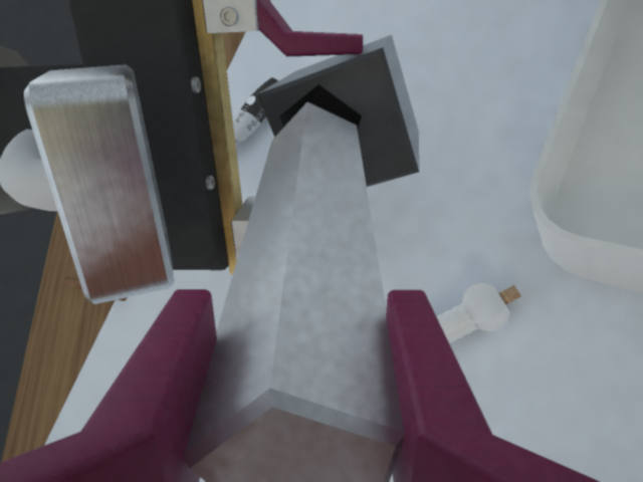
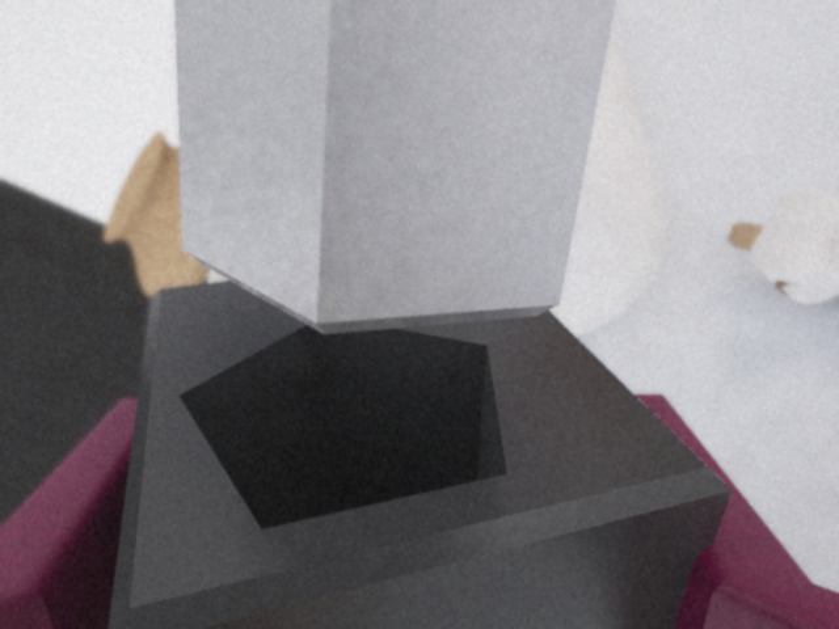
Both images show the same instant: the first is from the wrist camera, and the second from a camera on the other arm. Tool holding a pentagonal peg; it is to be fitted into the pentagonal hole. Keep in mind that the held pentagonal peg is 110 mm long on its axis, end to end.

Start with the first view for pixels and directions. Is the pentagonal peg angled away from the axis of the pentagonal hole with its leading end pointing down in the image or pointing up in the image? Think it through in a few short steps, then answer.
Leading end at (316, 144)
50 mm back along its center line: (311, 223)
If it were straight, that would be at (274, 206)
The difference has a component of 16.0 px down in the image
At about 4.14 px/mm, that's 16.0 / 4.14 = 3.9 mm
Its tail end leans asin(3.9 / 50) = 4° that way, so its leading end points up in the image
Answer: Up
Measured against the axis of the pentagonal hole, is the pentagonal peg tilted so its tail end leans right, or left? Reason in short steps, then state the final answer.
Leading end at (316, 144)
50 mm back along its center line: (311, 223)
If it were straight, that would be at (274, 206)
The difference has a component of 36.4 px right
At about 4.42 px/mm, that's 36.4 / 4.42 = 8.2 mm
Its tail end leans asin(8.2 / 50) = 9° that way, so its leading end points left
Answer: Right
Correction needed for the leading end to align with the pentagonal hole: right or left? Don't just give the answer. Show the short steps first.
Leading end at (316, 144), pentagonal hole at (320, 129)
Gap along the axis ≈ 11.0 mm
Pushed straight in, it lands at (322, 135)
Its miss has a component of 2.0 px right
Scale that way ≈ 2.98 px/mm
Offset = 2.0 / 2.98 = 0.7 mm
Answer: Left
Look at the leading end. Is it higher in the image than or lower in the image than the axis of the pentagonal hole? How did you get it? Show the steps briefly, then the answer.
Leading end at (316, 144), pentagonal hole at (320, 129)
Gap along the axis ≈ 11.0 mm
Pushed straight in, it lands at (322, 135)
Its miss has a component of 6.3 px down in the image
Scale that way ≈ 3.0 px/mm
Offset = 6.3 / 3.0 = 2.1 mm
Answer: Lower
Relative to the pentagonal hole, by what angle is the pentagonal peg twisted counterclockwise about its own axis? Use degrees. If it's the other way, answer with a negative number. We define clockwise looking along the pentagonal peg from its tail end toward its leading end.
8
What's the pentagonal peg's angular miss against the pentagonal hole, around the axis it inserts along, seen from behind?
8 degrees counterclockwise
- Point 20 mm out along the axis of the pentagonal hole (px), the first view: (308, 146)
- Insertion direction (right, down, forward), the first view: [0.18, -0.45, 0.88]
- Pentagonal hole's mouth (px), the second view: (353, 398)
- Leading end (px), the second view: (377, 275)
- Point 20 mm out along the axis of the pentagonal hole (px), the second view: (341, 156)
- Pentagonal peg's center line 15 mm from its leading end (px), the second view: (393, 59)
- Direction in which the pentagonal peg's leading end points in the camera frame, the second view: [-0.10, 0.93, 0.34]
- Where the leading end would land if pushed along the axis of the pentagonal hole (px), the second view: (380, 394)
